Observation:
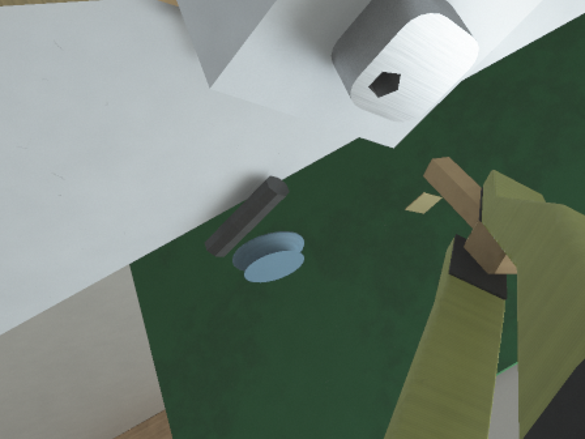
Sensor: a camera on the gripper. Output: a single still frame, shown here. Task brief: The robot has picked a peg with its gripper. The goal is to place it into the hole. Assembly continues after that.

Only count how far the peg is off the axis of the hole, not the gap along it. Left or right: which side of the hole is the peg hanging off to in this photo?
right

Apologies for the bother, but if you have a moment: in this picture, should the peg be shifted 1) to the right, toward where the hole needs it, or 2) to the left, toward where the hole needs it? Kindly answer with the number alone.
2

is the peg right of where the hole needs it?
yes

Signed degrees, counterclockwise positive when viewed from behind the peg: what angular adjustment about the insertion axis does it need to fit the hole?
-8

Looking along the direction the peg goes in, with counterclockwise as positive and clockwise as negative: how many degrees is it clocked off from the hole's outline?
8°

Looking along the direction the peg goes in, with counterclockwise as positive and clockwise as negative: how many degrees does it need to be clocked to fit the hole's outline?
-8°

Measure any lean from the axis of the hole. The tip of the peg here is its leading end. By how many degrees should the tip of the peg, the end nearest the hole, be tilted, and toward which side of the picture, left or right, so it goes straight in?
11° to the right

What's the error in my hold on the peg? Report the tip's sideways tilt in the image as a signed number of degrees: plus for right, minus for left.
-11°

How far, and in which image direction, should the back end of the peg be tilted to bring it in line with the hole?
11° to the left

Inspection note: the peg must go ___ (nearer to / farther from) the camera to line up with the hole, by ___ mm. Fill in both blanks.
Nearer to, 1.2 mm

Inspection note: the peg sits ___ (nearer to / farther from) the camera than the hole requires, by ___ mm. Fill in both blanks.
Farther from, 1.2 mm

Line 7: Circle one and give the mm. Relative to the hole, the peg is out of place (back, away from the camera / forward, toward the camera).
Back, away from the camera, 1.2 mm

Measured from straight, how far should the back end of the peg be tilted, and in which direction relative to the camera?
15°, away from the camera

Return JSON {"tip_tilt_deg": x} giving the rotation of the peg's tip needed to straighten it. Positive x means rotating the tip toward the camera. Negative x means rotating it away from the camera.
{"tip_tilt_deg": 15}
